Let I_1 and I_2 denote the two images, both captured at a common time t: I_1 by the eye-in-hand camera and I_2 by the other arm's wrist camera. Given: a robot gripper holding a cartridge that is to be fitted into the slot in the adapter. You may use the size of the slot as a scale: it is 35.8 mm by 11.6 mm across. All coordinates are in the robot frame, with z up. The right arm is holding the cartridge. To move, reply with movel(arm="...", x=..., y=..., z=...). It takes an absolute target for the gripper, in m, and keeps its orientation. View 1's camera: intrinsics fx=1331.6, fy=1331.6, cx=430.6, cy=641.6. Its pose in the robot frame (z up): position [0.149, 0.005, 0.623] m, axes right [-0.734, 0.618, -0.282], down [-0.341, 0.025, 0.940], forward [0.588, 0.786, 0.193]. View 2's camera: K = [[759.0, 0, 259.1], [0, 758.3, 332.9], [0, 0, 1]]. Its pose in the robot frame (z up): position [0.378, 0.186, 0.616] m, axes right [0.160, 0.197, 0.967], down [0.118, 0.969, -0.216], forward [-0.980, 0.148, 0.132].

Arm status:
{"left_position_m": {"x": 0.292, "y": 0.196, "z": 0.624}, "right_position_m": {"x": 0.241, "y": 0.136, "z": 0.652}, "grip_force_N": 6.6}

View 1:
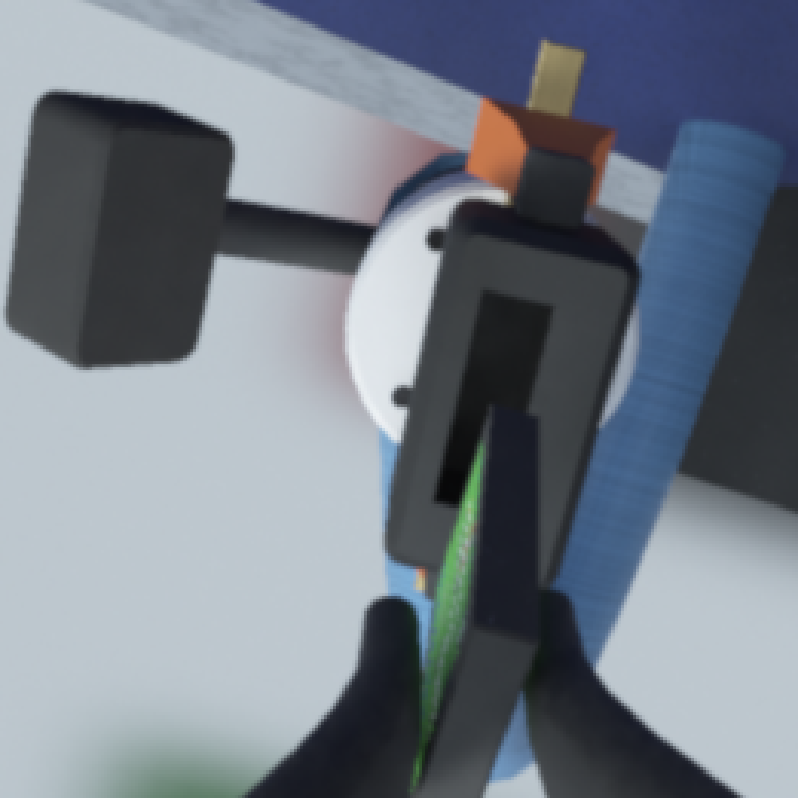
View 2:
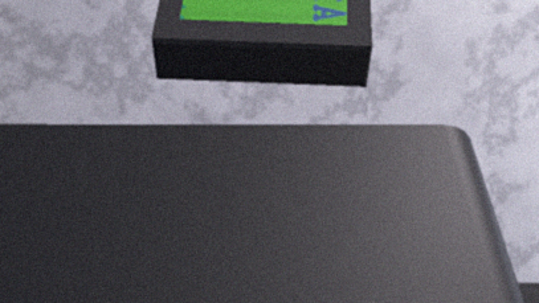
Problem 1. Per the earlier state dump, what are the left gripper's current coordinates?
{"x": 0.292, "y": 0.196, "z": 0.624}
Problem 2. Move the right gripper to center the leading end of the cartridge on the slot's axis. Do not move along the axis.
movel(arm="right", x=0.240, y=0.134, z=0.643)
